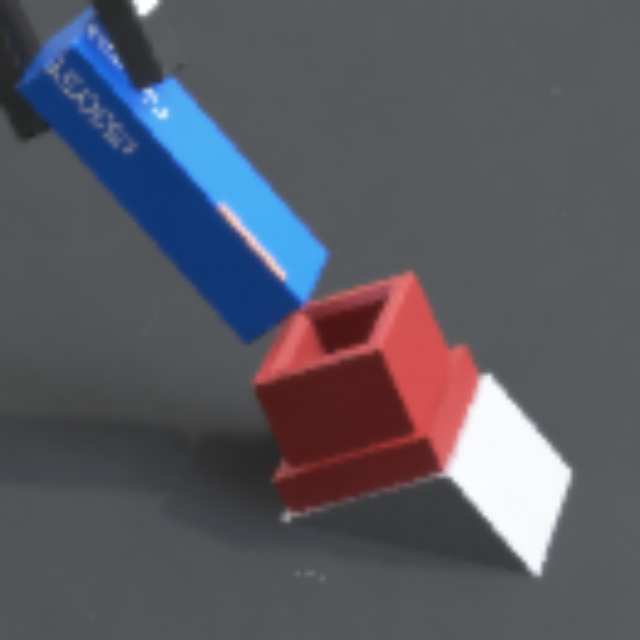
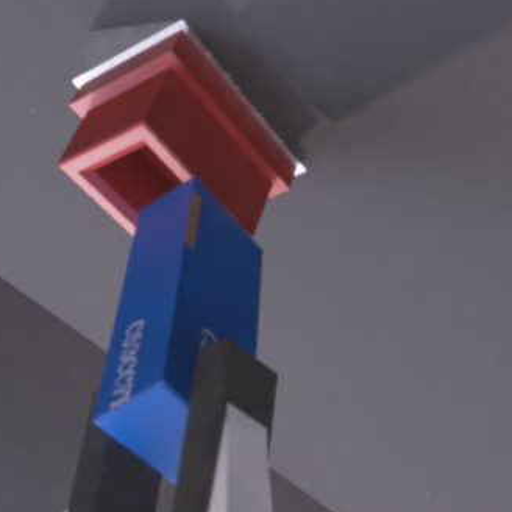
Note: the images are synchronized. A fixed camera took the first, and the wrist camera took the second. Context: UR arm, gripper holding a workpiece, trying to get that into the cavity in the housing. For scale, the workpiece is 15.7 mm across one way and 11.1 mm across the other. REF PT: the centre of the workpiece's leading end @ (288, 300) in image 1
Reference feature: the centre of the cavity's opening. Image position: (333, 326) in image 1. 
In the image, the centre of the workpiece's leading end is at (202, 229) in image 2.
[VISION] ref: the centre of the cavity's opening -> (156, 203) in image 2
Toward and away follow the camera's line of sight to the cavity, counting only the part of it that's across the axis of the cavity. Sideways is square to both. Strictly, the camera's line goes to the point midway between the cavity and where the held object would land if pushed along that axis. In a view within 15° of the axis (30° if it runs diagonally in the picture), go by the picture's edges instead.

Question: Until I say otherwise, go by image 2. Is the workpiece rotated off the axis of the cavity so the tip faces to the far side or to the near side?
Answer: far side
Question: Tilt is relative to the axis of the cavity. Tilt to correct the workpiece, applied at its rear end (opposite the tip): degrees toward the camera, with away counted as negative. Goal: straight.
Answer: -16°
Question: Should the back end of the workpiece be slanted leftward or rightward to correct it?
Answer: It should be slanted leftward.
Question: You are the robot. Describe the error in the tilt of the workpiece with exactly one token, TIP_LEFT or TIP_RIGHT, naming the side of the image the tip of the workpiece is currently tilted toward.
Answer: TIP_LEFT
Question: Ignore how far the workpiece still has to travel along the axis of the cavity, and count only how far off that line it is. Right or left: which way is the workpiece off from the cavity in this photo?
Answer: It's off to the right.
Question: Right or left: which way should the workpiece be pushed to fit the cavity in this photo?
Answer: It should be pushed to the left.
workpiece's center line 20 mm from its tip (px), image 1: (195, 196)
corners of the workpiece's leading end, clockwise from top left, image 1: (271, 295), (328, 255), (306, 306), (247, 346)
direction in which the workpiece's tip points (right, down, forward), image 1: [0.65, 0.74, 0.18]
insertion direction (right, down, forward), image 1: [0.39, 0.88, 0.28]
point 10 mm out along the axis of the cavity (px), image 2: (136, 246)
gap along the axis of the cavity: 3.6 mm
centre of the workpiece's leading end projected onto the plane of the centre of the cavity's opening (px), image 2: (209, 214)
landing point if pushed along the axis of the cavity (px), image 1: (298, 322)
